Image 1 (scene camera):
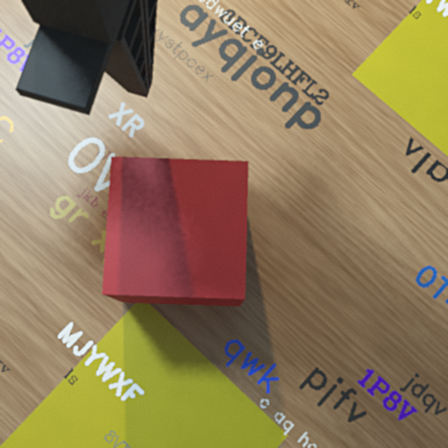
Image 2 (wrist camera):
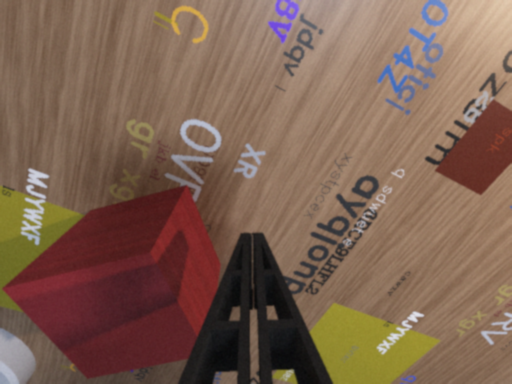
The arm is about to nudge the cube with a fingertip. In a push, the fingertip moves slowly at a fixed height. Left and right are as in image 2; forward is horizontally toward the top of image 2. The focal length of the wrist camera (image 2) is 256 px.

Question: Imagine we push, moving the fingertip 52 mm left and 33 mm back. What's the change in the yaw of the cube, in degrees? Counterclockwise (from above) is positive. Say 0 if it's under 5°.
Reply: 0

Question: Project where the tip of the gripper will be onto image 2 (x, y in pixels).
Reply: (135, 304)
